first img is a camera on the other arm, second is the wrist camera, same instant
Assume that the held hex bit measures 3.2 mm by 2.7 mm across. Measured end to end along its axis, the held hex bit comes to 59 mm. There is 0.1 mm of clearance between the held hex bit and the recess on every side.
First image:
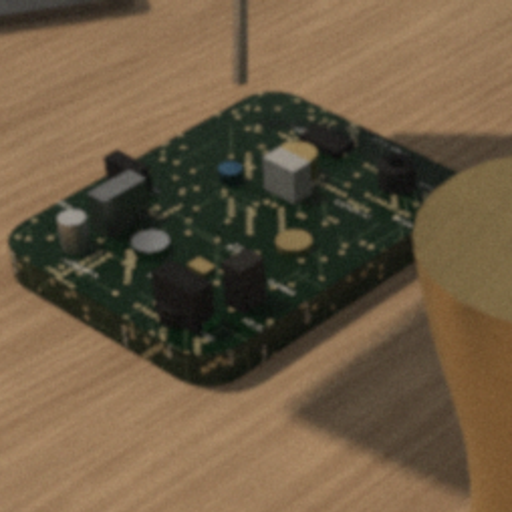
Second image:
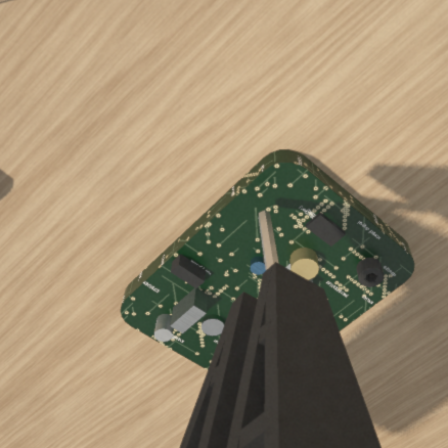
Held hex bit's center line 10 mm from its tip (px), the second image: (267,236)
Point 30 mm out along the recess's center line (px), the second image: (390,360)
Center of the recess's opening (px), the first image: (397,161)

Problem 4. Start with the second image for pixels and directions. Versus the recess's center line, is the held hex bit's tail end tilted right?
Yes

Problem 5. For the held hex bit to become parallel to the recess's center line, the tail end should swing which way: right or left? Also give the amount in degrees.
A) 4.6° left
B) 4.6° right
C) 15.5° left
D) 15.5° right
A
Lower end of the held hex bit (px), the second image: (264,215)
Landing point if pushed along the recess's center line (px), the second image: (263,208)
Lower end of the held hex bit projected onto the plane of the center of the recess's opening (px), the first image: (241,96)
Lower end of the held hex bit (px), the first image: (240,82)
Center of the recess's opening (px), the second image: (371,278)
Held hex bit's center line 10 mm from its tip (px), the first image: (240,31)

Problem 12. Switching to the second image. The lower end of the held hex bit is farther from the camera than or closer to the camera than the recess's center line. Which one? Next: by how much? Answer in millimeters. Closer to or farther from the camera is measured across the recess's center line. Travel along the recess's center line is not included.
28.5 mm closer

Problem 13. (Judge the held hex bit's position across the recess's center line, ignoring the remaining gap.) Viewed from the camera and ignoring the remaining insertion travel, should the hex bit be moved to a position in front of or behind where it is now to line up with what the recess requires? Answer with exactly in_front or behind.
behind

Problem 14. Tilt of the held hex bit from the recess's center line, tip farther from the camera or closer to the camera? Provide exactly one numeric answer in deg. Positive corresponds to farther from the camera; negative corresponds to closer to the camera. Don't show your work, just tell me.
3.9
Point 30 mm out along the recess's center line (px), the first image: (398,8)

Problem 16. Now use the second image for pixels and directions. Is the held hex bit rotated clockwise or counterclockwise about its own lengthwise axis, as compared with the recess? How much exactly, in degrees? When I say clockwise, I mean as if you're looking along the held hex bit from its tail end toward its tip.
Hard to tell from this view: probably between 3.0° counterclockwise and 32.0° counterclockwise. A closer look or another angle would help.

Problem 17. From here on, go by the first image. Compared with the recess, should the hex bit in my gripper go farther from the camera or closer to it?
It should go closer to the camera.

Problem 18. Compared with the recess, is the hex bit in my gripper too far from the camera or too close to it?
It's too far from the camera.

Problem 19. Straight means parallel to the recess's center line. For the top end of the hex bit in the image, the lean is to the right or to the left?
right
